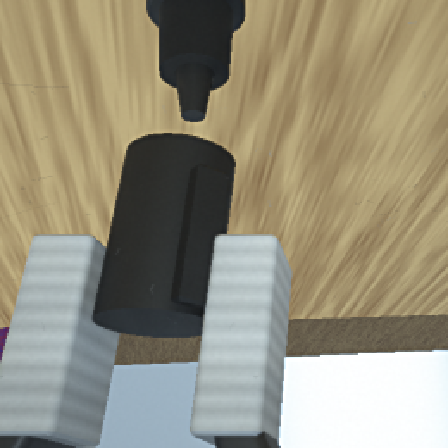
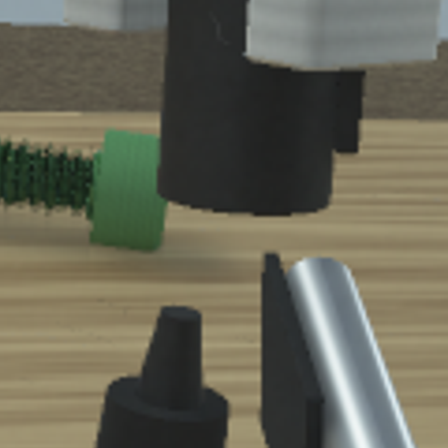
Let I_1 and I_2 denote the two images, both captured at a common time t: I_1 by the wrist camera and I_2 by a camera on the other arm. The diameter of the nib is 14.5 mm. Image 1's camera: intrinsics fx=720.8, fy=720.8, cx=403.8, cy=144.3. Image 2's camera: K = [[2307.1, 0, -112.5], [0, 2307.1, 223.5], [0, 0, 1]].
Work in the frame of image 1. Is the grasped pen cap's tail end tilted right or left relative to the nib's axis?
Left

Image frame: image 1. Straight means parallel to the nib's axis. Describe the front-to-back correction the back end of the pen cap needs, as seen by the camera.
Leaning toward the camera

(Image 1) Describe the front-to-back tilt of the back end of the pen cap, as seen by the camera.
Leaning away from the camera
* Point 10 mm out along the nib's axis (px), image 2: [195, 220]
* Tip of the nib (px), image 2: [181, 312]
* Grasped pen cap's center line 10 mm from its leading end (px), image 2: [249, 103]
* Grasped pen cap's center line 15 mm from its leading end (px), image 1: [168, 241]
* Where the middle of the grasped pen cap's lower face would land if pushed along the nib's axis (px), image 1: [184, 98]
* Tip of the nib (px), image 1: [193, 116]
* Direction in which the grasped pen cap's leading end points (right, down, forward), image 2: [-0.04, 0.98, 0.21]

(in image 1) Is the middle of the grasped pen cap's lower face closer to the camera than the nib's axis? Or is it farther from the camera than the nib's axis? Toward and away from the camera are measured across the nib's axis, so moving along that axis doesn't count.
Closer

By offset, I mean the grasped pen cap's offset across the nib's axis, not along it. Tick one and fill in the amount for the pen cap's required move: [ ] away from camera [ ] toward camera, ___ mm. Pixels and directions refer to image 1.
Away from camera, 6 mm
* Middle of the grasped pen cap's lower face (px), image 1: [182, 157]
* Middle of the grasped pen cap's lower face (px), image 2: [242, 198]
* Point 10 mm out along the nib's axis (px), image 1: [191, 164]
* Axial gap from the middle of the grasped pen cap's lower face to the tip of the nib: 1.2 cm
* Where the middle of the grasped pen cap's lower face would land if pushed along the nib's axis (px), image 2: [225, 306]
